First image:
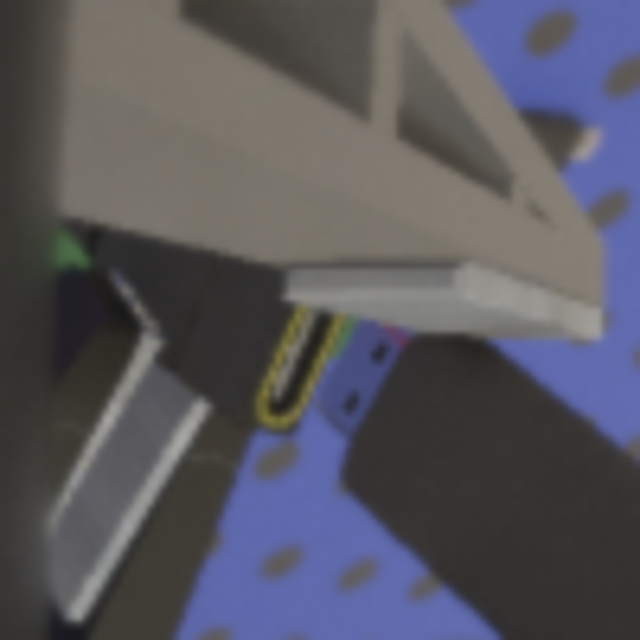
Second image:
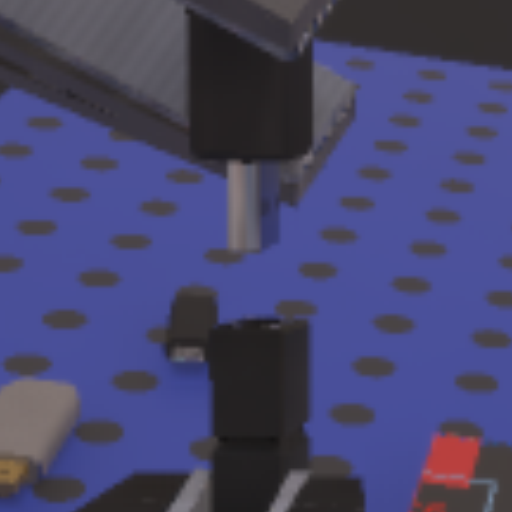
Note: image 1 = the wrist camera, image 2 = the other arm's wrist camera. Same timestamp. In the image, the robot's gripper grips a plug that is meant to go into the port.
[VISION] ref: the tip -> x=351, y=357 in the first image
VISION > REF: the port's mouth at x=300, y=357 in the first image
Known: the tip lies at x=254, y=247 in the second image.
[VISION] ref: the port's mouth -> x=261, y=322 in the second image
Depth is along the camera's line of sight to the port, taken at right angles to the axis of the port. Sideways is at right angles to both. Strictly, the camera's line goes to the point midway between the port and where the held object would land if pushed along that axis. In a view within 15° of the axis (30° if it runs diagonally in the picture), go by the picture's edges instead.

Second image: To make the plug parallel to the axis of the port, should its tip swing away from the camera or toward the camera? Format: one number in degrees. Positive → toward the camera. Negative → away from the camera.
6.0

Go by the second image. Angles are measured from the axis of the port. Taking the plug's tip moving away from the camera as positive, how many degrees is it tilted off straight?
6.0°

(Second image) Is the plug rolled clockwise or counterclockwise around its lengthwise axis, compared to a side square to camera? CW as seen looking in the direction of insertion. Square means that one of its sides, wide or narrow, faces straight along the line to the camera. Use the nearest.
Clockwise

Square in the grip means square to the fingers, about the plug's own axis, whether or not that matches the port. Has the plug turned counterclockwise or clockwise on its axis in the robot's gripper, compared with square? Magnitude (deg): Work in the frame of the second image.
11.5 deg clockwise

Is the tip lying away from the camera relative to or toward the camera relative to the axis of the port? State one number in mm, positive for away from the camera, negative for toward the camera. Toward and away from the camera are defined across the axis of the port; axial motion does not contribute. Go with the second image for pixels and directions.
2

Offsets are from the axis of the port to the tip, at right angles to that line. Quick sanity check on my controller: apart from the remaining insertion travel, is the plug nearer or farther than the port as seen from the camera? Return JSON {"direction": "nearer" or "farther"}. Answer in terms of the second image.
{"direction": "farther"}

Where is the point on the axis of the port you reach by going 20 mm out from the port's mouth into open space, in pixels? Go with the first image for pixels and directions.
x=488, y=484

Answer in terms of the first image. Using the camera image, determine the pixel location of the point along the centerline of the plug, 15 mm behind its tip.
x=487, y=477

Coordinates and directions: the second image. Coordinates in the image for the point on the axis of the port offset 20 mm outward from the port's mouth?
x=261, y=52

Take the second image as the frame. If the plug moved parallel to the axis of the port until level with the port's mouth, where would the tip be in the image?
x=254, y=320

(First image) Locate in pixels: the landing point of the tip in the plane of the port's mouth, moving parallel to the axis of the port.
x=303, y=325

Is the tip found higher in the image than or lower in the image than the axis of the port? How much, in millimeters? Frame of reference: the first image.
2 mm higher

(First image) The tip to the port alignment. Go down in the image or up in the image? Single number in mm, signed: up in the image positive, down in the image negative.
-2

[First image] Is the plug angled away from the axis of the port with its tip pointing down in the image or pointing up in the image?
Up
